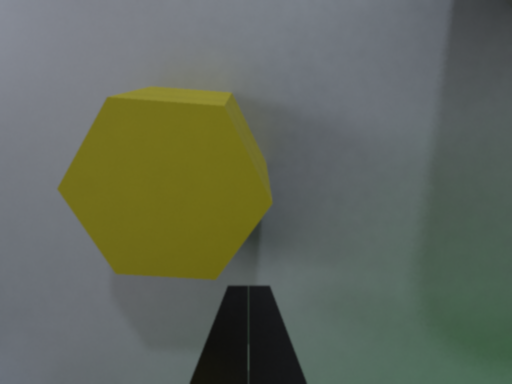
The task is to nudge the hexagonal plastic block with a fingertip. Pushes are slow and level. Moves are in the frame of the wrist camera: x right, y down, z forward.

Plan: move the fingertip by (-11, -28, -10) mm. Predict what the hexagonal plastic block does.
It slides along with almost no turn.

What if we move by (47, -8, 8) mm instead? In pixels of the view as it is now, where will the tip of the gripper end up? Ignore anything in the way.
(374, 268)

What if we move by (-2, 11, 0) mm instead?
(244, 328)

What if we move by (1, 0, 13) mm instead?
(251, 287)

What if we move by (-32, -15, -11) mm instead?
(148, 259)

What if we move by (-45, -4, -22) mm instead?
(93, 303)

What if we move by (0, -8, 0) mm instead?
(248, 272)
